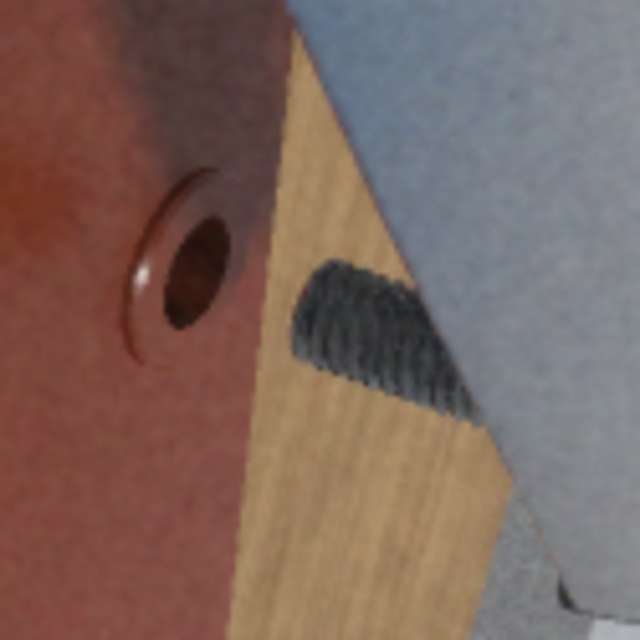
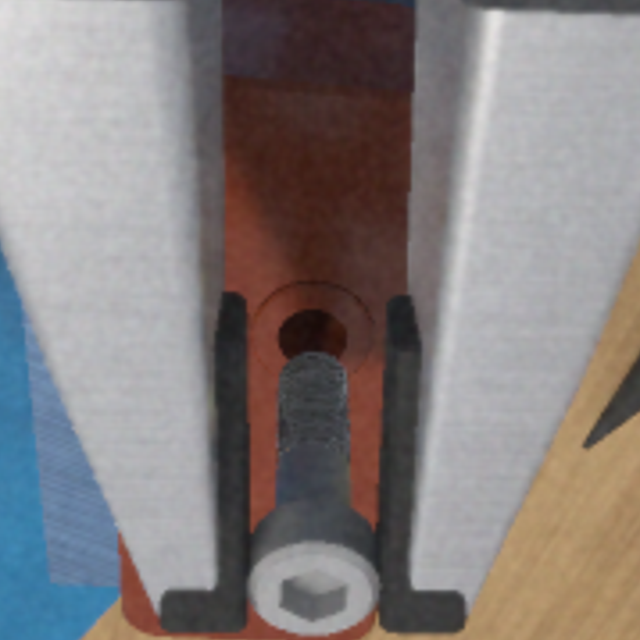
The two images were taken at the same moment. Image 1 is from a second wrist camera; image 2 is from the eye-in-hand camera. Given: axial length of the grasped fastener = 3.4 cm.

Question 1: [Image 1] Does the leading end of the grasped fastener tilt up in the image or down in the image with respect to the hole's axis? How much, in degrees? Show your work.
Leading end at [316, 308]
10 mm back along its center line: [449, 357]
If it were straight, that would be at [449, 357]
The difference has a component of 0.0 px up in the image
At about 14.62 px/mm, that's 0.0 / 14.62 = 0.0 mm
Its back end leans asin(0.0 / 10) = 0° that way
=> 0 degrees

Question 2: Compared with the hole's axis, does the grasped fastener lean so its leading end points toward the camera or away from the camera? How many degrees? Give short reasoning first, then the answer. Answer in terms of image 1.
Leading end at [316, 308]
10 mm back along its center line: [449, 357]
If it were straight, that would be at [449, 357]
The difference has a component of 0.0 px away from the camera
At about 4.4 px/mm, that's 0.0 / 4.4 = 0.0 mm
Its back end leans asin(0.0 / 10) = 0° that way
=> 0 degrees

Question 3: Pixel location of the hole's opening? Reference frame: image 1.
[197, 273]

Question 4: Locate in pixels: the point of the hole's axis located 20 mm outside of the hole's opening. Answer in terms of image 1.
[462, 370]

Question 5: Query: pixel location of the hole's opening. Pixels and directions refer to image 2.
[312, 339]

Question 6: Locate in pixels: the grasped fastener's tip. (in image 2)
[313, 379]

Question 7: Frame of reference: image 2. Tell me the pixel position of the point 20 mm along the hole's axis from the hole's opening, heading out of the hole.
[313, 444]

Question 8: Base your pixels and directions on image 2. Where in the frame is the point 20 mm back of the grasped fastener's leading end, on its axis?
[313, 494]

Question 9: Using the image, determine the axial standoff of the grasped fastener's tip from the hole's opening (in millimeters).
9.0

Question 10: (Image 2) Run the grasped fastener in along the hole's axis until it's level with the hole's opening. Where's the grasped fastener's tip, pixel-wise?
[312, 334]

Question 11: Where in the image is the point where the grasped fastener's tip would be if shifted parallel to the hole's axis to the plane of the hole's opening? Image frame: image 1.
[198, 265]
